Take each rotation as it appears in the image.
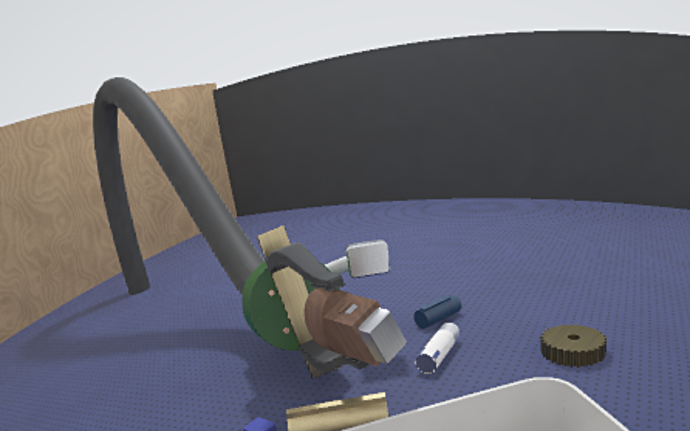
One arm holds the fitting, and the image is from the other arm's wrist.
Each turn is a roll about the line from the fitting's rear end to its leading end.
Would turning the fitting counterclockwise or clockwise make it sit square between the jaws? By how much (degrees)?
Clockwise, 18 degrees
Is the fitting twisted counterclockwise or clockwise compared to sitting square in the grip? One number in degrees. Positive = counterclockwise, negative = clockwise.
+18
